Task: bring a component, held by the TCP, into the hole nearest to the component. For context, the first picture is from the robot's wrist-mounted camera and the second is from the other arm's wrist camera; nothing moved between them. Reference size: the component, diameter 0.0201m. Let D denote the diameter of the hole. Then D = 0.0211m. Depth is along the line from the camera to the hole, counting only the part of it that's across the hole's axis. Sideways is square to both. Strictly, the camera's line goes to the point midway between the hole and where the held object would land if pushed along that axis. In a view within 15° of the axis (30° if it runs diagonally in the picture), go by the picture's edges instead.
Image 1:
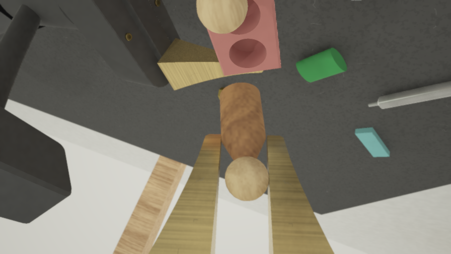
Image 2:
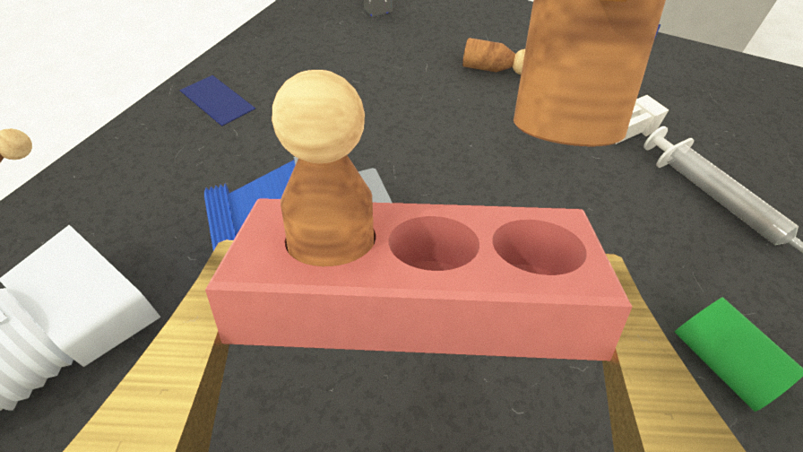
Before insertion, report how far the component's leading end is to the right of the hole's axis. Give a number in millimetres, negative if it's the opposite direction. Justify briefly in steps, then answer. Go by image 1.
Leading end at [239, 95], hole at [247, 54]
Gap along the axis ≈ 30.0 mm
Pushed straight in, it lands at [241, 54]
Its miss has a component of 6.6 px to the left
Scale that way ≈ 1.78 px/mm
Offset = 6.6 / 1.78 = 3.7 mm
=> -3.7

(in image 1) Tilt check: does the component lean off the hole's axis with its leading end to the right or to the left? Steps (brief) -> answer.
Leading end at [239, 95]
50 mm back along its center line: [248, 193]
If it were straight, that would be at [236, 192]
The difference has a component of 11.4 px to the right
At about 2.53 px/mm, that's 11.4 / 2.53 = 4.5 mm
Its tail end leans asin(4.5 / 50) = 5° that way, so its leading end points to the left
=> left

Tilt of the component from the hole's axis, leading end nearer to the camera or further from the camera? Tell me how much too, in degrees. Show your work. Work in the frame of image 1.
If it were straight, the component would be seen about 50° from end-on
It's seen about 51° from end-on
Its tail end leans 51 - 50 = 1° further from the camera, so its leading end points nearer to the camera
=> nearer, 1 deg
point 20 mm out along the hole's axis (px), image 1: [247, 80]
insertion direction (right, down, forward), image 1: [0.05, -0.84, 0.55]
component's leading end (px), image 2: [567, 128]
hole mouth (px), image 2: [538, 245]
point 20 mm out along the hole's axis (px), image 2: [555, 167]
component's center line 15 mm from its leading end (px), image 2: [587, 43]
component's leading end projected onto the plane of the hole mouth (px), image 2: [539, 254]
